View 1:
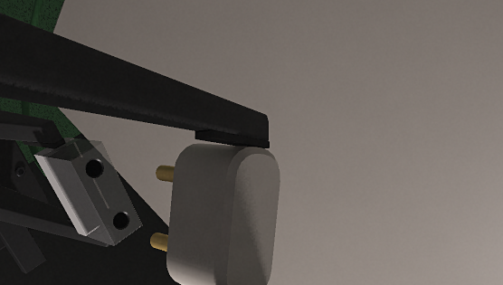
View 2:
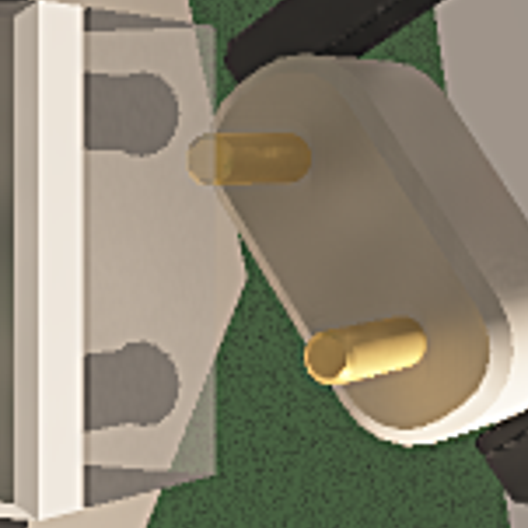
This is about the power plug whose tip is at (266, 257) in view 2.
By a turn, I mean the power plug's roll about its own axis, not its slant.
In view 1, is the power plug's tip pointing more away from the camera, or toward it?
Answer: Away
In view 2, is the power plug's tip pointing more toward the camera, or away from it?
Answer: Toward
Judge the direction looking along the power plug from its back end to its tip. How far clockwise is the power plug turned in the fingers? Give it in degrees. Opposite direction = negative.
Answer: 0.9
